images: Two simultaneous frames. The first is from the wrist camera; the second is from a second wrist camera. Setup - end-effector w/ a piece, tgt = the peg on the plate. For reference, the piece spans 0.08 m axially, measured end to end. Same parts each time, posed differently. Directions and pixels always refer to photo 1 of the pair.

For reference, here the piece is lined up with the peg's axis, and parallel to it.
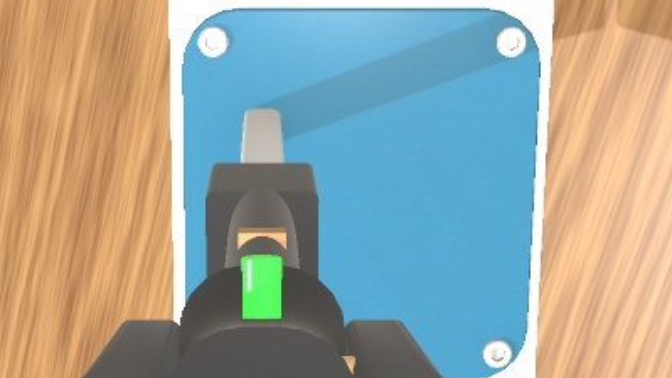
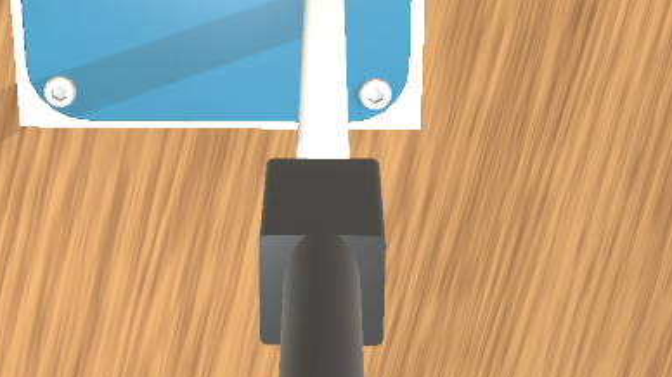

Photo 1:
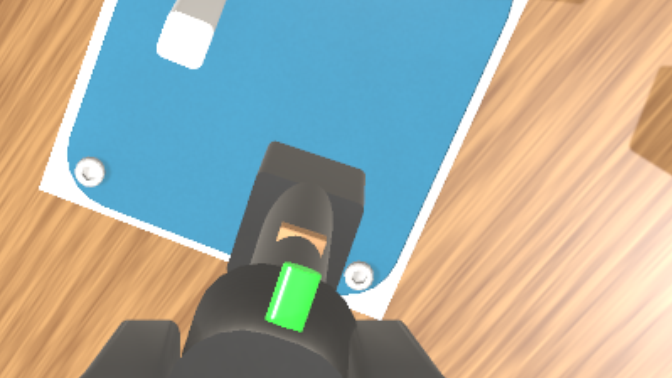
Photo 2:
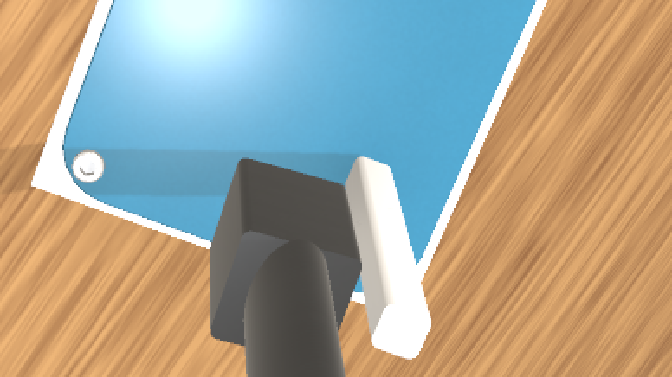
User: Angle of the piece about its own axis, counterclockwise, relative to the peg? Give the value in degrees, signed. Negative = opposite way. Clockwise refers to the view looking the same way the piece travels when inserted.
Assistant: 4
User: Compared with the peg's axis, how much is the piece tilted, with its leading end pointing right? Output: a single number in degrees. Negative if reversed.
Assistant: 2
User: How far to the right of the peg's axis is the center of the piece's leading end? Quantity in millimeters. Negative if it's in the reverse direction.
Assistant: 15.5
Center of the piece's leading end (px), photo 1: (303, 202)
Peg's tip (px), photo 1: (184, 42)
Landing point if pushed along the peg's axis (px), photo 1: (304, 183)
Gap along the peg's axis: 8.3 mm

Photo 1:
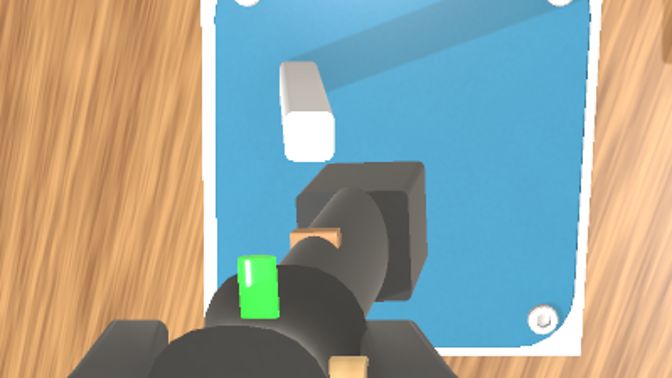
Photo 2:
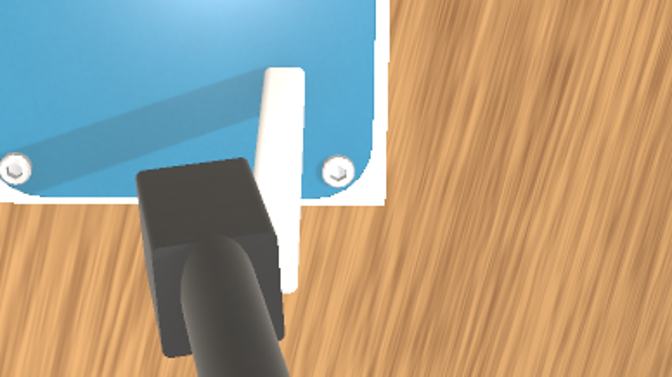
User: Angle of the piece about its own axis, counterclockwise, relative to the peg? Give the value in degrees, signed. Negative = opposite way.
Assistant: 4
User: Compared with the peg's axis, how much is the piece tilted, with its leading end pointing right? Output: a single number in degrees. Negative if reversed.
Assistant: 11
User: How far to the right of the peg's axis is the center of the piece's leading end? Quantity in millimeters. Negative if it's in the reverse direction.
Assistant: 8.3
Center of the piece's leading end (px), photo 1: (375, 212)
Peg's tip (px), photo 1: (309, 137)
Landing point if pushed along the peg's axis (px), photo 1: (374, 208)
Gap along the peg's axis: 2.4 mm

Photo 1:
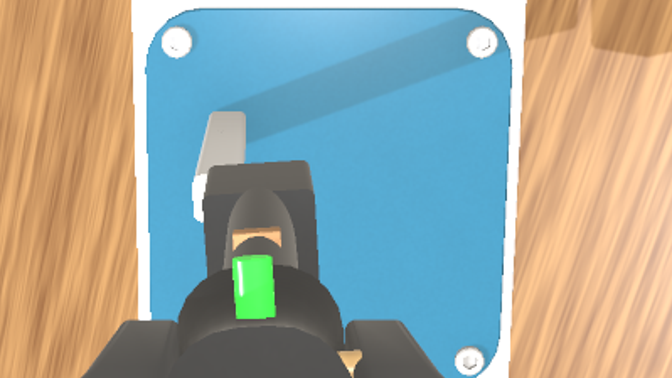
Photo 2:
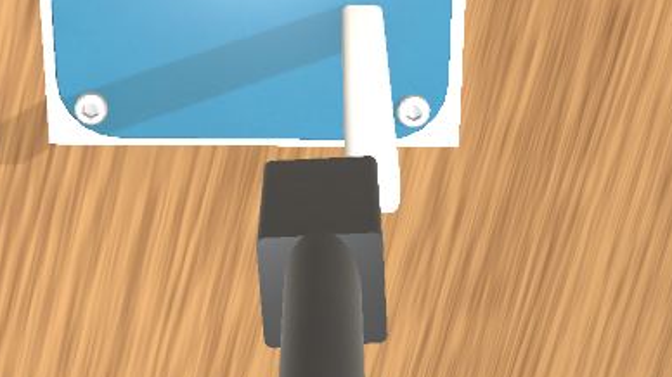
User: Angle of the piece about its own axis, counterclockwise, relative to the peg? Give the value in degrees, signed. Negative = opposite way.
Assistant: 4
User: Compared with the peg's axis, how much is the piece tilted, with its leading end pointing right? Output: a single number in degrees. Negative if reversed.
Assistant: 0
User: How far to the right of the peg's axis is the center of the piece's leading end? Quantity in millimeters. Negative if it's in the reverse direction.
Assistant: 5.8
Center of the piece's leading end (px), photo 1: (261, 212)
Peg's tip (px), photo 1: (216, 200)
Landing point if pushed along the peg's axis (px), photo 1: (261, 204)
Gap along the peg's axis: 5.2 mm
